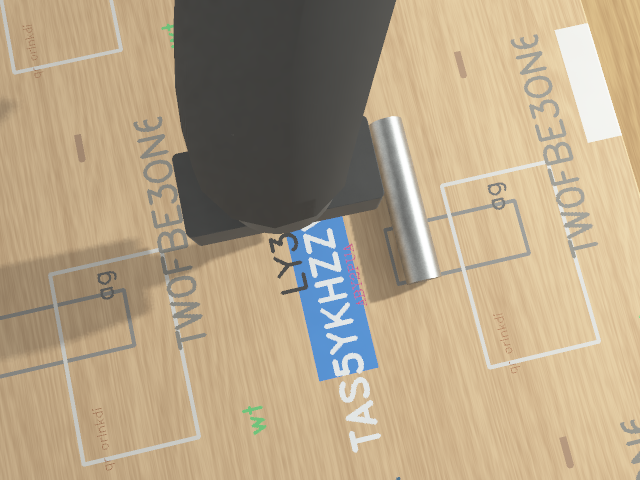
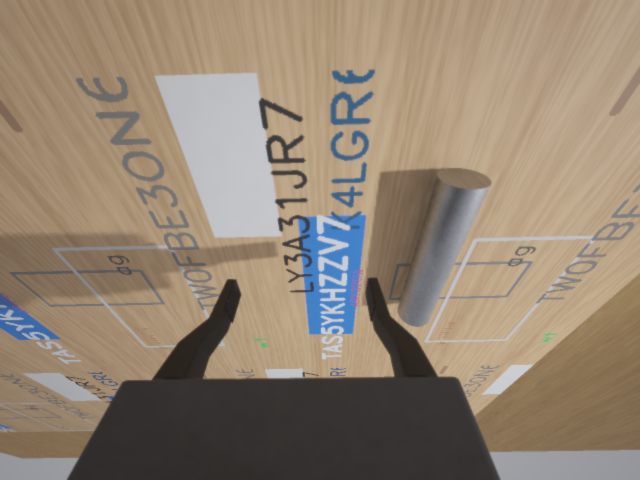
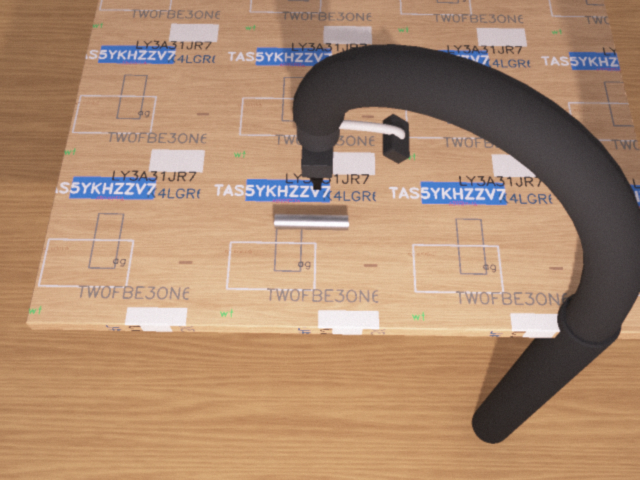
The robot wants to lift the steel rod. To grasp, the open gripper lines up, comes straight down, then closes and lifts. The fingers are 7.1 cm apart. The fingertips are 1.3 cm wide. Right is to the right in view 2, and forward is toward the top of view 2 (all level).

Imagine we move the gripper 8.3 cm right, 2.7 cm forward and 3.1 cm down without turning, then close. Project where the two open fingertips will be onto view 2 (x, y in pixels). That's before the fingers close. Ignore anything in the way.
(384, 215) and (504, 214)

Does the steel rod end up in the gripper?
Yes.
